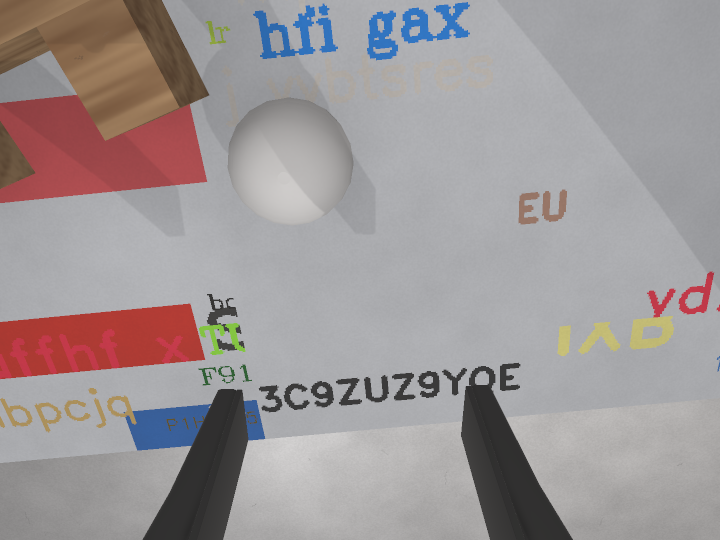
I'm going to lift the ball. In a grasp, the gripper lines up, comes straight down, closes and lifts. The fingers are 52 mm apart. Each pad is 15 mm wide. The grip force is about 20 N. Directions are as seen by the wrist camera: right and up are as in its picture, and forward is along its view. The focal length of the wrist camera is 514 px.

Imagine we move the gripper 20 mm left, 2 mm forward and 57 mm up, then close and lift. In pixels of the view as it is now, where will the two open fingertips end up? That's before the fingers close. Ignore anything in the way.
[167, 177] and [380, 175]

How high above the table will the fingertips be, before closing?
29 mm

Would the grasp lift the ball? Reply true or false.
false
